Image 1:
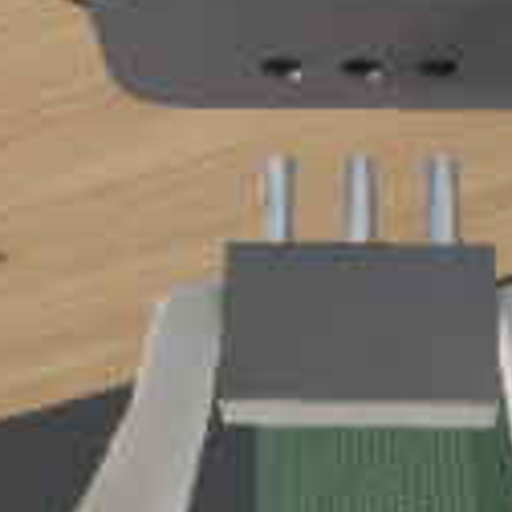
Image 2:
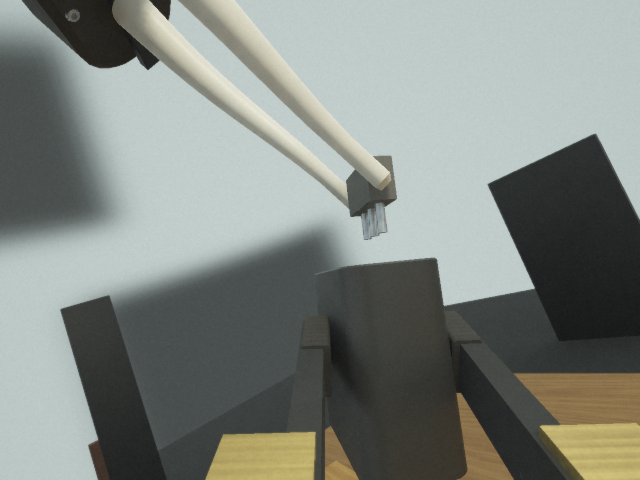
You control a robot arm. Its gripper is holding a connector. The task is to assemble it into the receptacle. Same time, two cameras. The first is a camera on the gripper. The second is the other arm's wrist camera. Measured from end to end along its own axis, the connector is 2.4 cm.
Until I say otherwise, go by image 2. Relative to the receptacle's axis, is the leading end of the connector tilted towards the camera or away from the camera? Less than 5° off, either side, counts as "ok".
ok
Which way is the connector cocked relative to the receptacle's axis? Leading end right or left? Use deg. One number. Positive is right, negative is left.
0
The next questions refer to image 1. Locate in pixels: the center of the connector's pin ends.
[360, 163]
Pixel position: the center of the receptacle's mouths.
[361, 69]
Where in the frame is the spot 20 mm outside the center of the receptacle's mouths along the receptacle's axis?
[360, 257]
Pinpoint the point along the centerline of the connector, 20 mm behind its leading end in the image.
[359, 365]
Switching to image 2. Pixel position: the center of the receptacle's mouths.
[378, 265]
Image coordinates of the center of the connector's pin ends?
[374, 236]
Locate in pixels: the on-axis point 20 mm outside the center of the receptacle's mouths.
[371, 208]
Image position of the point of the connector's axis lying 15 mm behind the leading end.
[369, 194]
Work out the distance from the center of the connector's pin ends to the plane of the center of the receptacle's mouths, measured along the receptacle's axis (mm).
10.3 mm
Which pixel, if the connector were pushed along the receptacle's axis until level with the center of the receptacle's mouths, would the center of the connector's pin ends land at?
[378, 265]
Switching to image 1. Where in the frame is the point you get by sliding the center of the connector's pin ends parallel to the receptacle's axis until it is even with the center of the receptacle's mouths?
[361, 69]
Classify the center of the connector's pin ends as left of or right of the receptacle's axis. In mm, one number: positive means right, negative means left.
0.0
